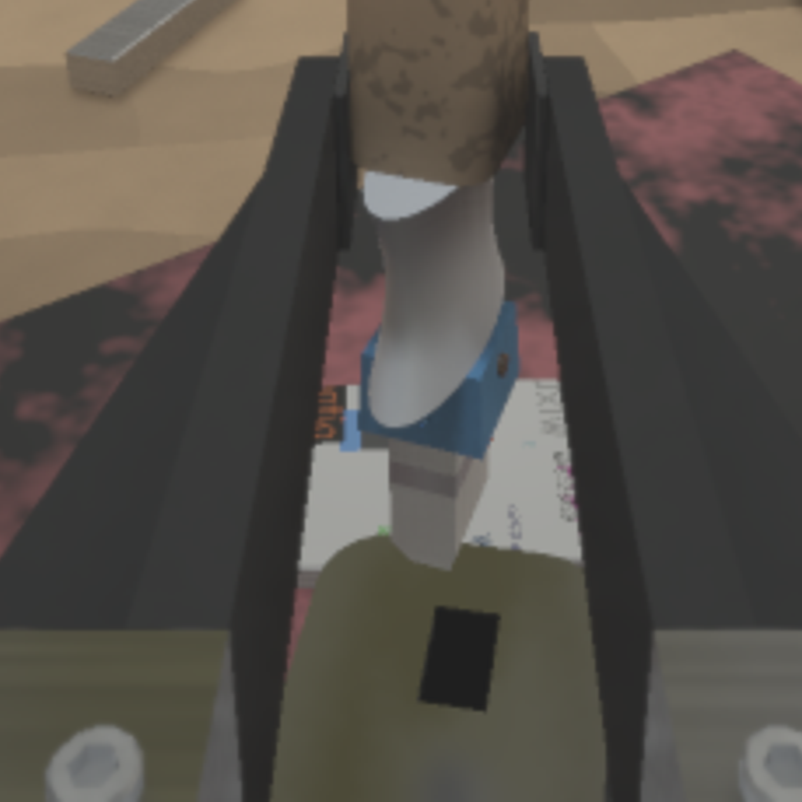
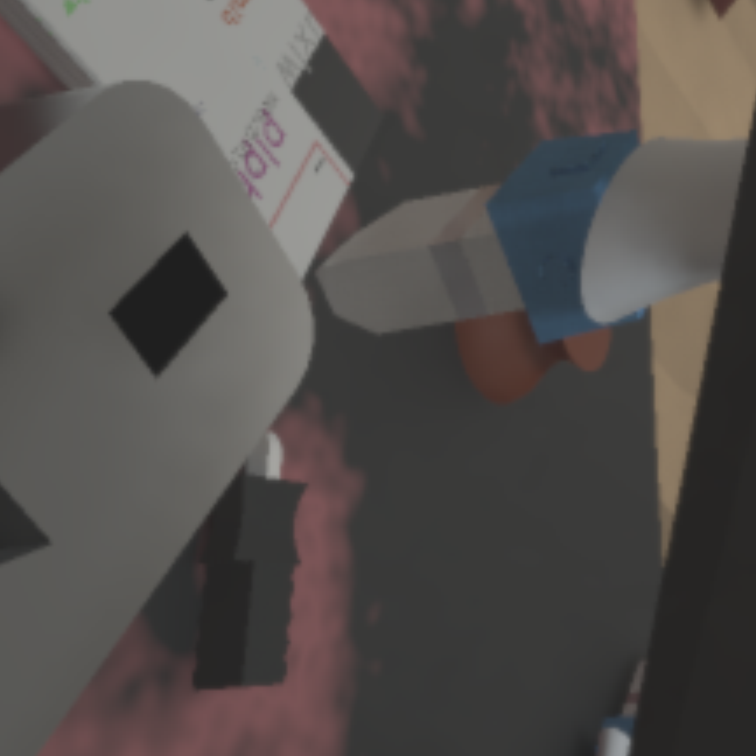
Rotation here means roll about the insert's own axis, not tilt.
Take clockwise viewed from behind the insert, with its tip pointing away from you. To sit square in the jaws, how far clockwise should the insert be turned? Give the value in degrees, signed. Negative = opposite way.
-19
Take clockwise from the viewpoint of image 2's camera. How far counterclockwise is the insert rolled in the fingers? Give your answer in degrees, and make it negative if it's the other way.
-19
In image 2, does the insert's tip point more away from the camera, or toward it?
away
